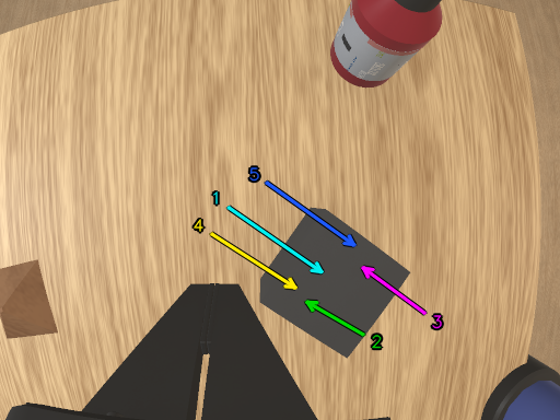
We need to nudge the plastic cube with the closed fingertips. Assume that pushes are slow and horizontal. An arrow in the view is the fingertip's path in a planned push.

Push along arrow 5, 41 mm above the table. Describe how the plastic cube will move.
It slides, and turns clockwise by about 50° (seen from above).
